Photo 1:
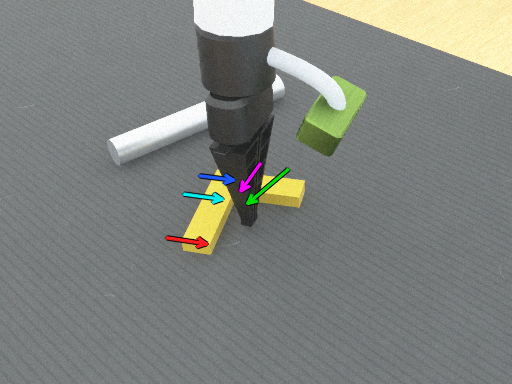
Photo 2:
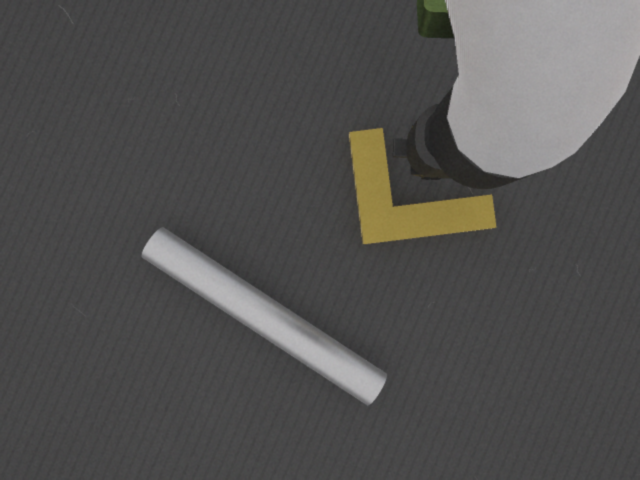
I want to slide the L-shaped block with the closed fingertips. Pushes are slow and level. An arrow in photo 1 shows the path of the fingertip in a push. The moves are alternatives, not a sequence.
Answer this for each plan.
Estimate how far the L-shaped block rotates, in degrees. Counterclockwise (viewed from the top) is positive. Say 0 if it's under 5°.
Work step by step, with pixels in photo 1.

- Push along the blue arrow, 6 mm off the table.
Center of mass: (235, 202)
Path: (200, 175) to (233, 180)
Looking along the push, its line passes 33 mm left of the center of mass.
Pushing on the left turns it clockwise.
Answer: -17

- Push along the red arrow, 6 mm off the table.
Center of mass: (235, 202)
Path: (167, 237) to (206, 243)
Looking along the push, its line passes 61 mm right of the center of mass.
Pushing on the right turns it counterclockwise.
Answer: 18
